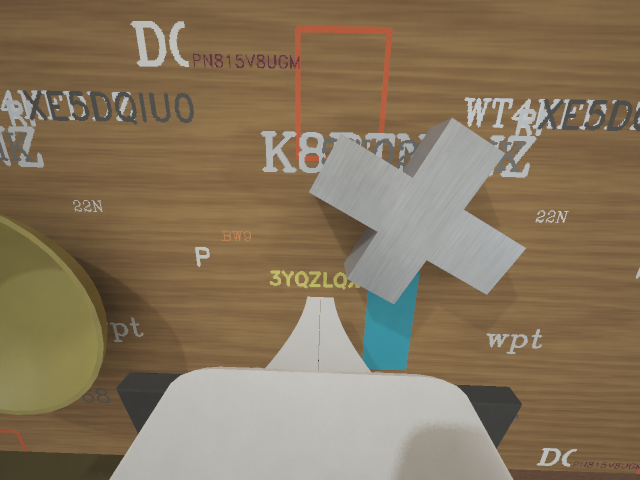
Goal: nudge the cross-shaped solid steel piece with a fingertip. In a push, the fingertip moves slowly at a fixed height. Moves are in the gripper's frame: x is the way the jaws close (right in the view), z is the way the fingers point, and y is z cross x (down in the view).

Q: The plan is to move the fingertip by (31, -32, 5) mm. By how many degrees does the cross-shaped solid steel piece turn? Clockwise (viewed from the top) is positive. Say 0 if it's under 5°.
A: 0

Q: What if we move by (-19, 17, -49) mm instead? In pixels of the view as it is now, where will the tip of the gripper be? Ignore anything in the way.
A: (265, 418)
